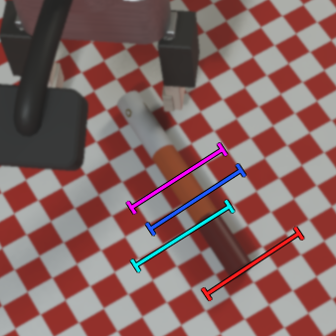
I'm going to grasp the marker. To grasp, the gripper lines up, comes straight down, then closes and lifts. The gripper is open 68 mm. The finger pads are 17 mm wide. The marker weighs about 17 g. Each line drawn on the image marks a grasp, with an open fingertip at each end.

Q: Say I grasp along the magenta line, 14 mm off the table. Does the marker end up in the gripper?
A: No.
